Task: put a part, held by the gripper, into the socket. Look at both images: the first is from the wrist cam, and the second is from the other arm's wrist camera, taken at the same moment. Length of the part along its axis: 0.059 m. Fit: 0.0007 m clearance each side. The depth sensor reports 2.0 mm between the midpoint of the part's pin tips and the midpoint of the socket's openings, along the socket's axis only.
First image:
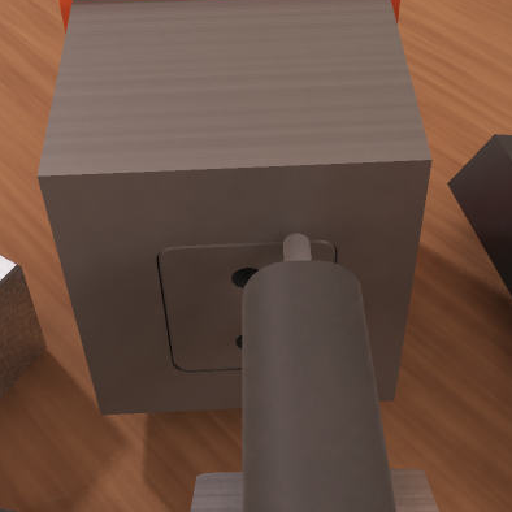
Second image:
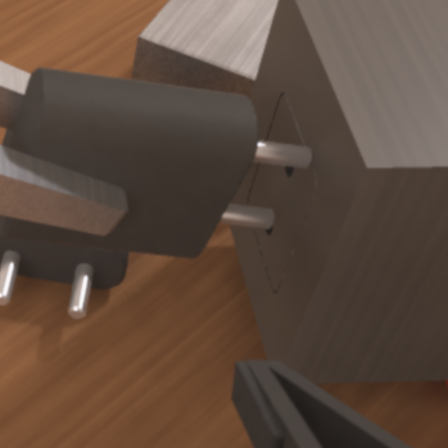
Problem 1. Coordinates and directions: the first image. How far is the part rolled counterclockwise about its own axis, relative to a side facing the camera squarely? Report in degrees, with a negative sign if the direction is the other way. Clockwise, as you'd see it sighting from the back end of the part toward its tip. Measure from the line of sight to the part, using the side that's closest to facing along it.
-4
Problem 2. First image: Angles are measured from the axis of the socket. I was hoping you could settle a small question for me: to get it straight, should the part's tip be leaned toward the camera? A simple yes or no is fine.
Yes
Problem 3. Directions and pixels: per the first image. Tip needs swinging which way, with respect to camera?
Toward the camera.
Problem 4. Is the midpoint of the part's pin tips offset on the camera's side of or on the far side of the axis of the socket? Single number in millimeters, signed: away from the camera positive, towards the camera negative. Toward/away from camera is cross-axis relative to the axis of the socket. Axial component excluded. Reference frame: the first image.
-9.6
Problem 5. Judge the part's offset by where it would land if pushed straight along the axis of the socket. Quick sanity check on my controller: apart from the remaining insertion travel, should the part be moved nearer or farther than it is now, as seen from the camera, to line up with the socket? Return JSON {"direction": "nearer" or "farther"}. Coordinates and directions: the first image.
{"direction": "farther"}
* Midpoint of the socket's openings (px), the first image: [249, 311]
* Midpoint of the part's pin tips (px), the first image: [295, 284]
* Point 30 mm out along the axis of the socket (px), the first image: [255, 472]
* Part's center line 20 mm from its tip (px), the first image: [301, 376]
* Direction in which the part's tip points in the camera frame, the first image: [-0.02, -0.54, 0.84]
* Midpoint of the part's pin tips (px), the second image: [289, 189]
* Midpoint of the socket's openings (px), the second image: [278, 194]
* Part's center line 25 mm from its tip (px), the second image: [177, 175]
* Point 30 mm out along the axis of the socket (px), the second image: [145, 196]
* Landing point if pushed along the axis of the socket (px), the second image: [299, 189]
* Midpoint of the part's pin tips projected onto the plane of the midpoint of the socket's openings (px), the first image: [294, 275]
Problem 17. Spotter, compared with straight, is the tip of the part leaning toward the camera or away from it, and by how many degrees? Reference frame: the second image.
Away from the camera, 6°
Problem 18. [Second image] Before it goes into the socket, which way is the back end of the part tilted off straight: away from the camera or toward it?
The back end is tilted 6° toward the camera.
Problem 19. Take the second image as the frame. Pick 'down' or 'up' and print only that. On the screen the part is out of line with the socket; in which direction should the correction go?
down
